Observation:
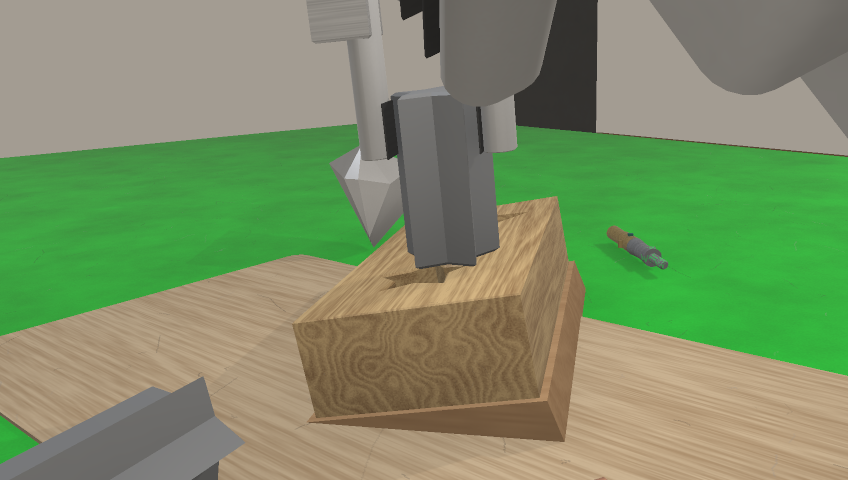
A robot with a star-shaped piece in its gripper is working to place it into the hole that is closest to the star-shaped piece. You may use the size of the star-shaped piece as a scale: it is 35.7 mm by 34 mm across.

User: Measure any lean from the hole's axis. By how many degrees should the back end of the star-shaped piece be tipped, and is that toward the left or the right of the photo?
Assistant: 6°, toward the left.

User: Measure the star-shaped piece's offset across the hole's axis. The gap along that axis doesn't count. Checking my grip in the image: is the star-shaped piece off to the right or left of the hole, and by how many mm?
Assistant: Right, 12.0 mm

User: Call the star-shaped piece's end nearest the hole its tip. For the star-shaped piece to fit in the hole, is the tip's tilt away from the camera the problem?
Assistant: Yes

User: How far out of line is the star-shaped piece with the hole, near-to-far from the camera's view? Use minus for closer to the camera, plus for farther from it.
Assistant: +4.5 mm

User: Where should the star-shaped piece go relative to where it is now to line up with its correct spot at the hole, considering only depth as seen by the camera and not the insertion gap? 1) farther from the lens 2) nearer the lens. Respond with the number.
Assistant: 2
